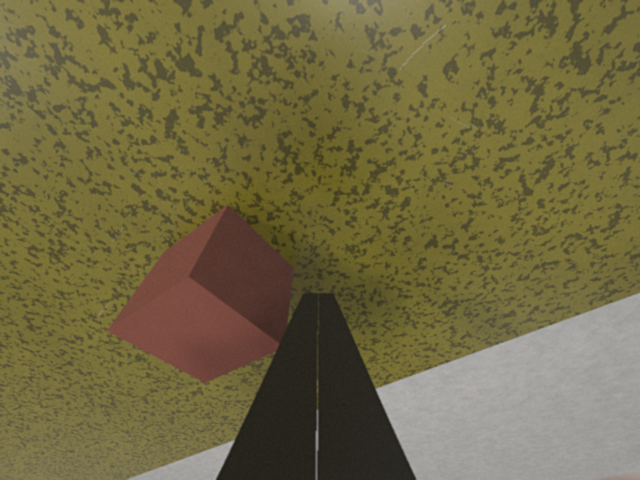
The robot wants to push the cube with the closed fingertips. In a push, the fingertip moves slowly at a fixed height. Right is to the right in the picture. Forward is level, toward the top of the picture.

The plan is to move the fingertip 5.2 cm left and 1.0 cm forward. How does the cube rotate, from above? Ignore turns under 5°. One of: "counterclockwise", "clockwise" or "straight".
counterclockwise
